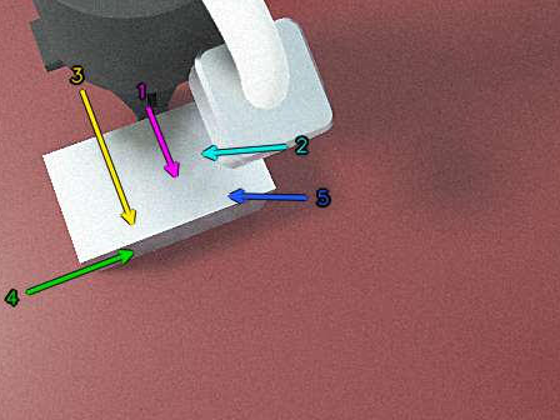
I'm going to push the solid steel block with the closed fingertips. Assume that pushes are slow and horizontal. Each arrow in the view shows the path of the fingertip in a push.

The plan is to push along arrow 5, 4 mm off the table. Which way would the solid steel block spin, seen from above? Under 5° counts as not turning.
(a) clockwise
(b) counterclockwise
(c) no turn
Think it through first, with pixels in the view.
The push goes from (305, 197) to (231, 196).
In the view, it goes mostly left.
The center of mass is at (159, 185). Projected to the push's height, it's at (160, 194).
The push's line passes through the center of mass.
Pushing left, through the center of mass, slides it with almost no turn.
Answer: c
